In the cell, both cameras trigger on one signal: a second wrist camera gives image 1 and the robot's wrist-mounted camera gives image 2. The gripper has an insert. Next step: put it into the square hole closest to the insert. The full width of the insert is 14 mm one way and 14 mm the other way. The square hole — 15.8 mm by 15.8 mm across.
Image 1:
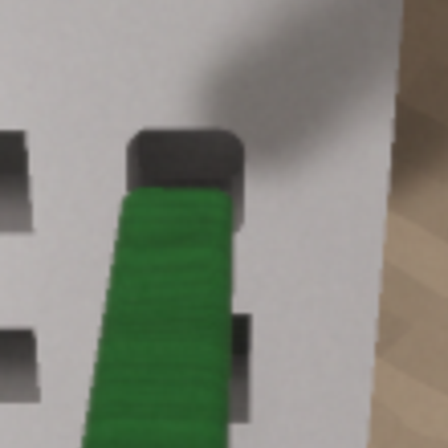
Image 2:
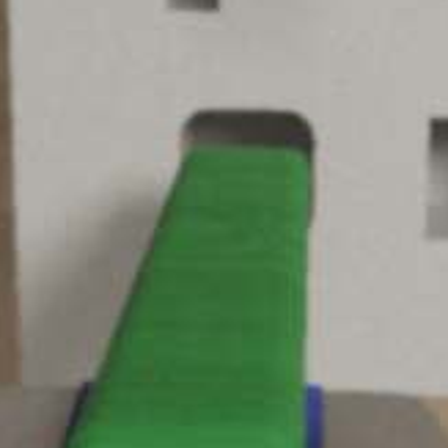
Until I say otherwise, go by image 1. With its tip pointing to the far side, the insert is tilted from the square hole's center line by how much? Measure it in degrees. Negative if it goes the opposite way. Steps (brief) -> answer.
Tip at (178, 238)
30 mm back along its center line: (167, 360)
If it were straight, that would be at (167, 360)
The difference has a component of 0.5 px to the far side
At about 8.0 px/mm, that's 0.5 / 8.0 = 0.1 mm
Its rear end leans asin(0.1 / 30) = 0° that way
=> 0
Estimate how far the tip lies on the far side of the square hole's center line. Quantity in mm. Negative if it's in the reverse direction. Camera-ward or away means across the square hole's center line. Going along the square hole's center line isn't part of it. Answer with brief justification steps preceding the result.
Tip at (178, 238), square hole at (185, 185)
Gap along the axis ≈ 16.9 mm
Pushed straight in, it lands at (183, 182)
Its miss has a component of 2.8 px to the near side
Scale that way ≈ 7.07 px/mm
Offset = 2.8 / 7.07 = 0.4 mm
=> -0.4
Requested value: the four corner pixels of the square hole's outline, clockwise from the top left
(125, 127), (245, 129), (243, 240), (128, 239)
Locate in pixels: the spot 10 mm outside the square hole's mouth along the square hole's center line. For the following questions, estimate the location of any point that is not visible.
(183, 218)
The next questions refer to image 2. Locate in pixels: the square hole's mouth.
(247, 176)
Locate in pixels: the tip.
(244, 210)
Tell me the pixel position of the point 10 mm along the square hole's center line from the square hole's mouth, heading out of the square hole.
(243, 193)
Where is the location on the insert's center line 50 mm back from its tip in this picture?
(221, 336)
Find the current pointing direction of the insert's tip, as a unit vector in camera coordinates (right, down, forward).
[0.01, -0.27, 0.96]
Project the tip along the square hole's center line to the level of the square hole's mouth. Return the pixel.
(250, 180)
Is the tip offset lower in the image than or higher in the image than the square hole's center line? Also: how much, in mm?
Lower, 0.4 mm
